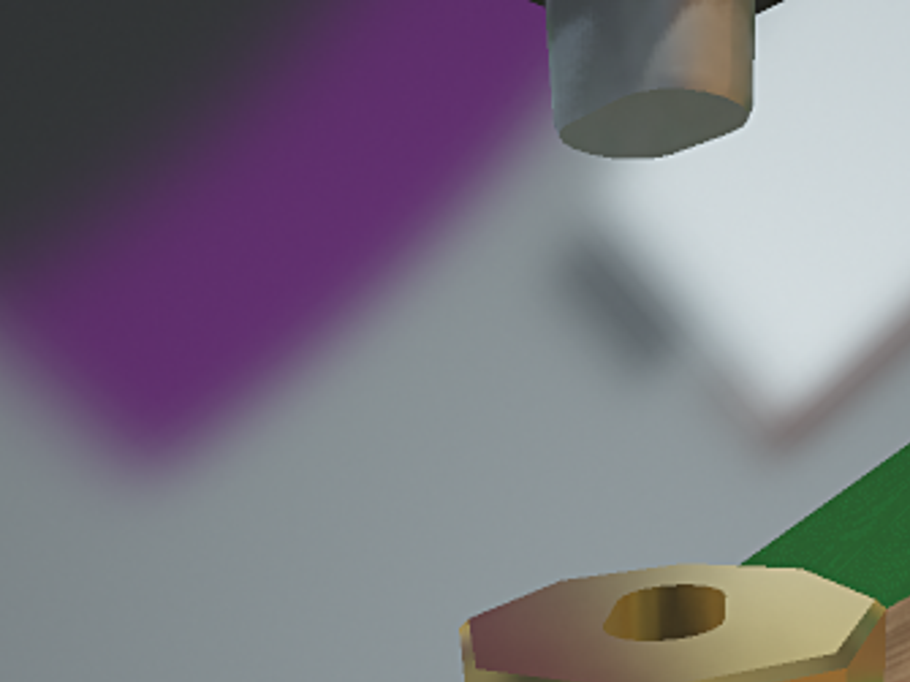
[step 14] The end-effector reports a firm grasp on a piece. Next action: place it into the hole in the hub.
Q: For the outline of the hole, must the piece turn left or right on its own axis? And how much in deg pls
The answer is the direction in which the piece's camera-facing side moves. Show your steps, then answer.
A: Across its leading end, its midline runs from (593, 111) to (700, 144)
Matched to the hole, that would run from (583, 128) to (716, 129)
So it's rolled about 43° right
Answer: left, 43°
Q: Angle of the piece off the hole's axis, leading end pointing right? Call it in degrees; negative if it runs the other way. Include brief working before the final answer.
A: Leading end at (650, 128)
10 mm back along its center line: (647, 23)
If it were straight, that would be at (642, 24)
The difference has a component of 4.9 px right
At about 8.87 px/mm, that's 4.9 / 8.87 = 0.6 mm
Its back end leans asin(0.6 / 10) = 3° that way, so its leading end points left
Answer: -3
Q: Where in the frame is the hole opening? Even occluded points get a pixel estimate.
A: (668, 609)
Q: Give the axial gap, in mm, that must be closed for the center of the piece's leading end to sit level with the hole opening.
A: 59.0 mm
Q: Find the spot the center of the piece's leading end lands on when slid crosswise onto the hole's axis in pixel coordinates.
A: (628, 130)
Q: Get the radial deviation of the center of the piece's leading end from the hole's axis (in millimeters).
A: 2.6 mm
